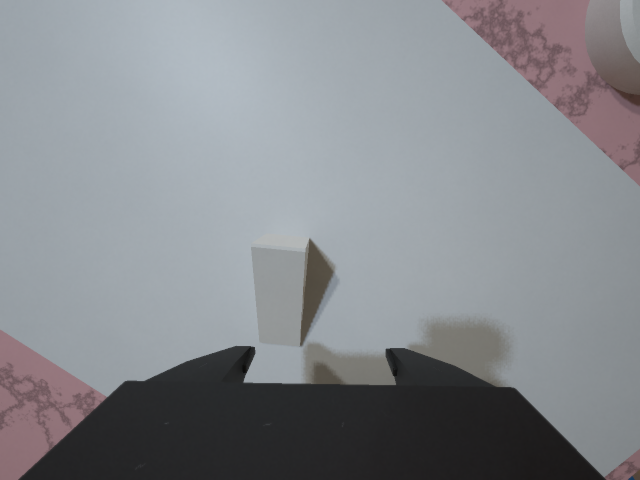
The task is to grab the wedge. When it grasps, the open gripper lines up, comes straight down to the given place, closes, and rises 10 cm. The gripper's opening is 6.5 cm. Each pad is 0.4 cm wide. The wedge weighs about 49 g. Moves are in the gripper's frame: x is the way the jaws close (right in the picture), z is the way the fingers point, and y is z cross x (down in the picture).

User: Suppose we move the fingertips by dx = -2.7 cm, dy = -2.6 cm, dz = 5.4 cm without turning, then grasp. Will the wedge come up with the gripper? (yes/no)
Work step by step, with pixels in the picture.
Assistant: Open fingertips: (236, 268) and (329, 269)
Their height above the table: 0.8 cm
Way in: clear.
The fingers overlap it by 2.2 cm from their tips.
Width at the pads: 3.0 cm
Once gripped, the pads press on it about 5° from head-on.
Weight: about 49 g
Center of mass: (282, 281), 0.8 cm horizontally from the middle of where it's gripped
The pads can hold that.
Answer: yes

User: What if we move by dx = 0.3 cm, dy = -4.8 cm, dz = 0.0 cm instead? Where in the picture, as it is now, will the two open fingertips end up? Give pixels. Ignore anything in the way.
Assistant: (258, 257) and (397, 258)

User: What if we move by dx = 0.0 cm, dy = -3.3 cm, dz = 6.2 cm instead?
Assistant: (277, 256) and (366, 257)

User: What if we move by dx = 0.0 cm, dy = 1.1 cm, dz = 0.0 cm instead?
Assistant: (256, 369) and (384, 371)

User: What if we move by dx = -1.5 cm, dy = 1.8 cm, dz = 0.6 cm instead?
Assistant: (232, 371) and (353, 373)
